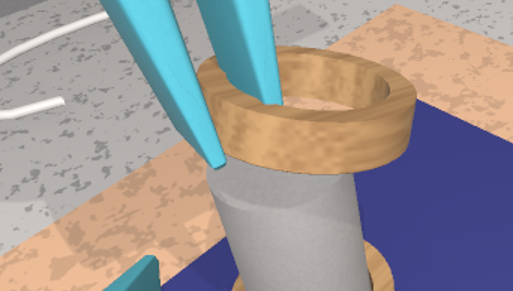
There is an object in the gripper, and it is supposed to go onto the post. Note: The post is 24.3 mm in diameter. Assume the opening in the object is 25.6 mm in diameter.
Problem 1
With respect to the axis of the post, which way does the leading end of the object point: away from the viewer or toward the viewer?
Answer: toward
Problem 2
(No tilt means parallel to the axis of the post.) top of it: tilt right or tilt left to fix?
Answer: left
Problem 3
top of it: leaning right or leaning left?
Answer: right
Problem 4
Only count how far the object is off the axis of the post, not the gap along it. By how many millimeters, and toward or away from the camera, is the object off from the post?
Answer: 2 mm toward the camera.
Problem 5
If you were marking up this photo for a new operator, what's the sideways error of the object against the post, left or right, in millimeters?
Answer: Right, 5 mm
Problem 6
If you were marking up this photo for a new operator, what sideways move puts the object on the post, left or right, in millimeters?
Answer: Left, 5 mm
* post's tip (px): (278, 158)
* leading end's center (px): (304, 125)
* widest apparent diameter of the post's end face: 146 px
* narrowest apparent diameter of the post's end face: 94 px
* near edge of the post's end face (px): (287, 208)
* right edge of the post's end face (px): (347, 142)
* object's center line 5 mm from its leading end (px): (307, 96)
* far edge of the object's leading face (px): (287, 88)
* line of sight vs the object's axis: 67°
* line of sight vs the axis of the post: 49°
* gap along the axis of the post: 7 mm
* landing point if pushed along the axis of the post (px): (311, 158)
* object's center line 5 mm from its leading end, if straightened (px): (299, 101)
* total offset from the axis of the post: 6 mm
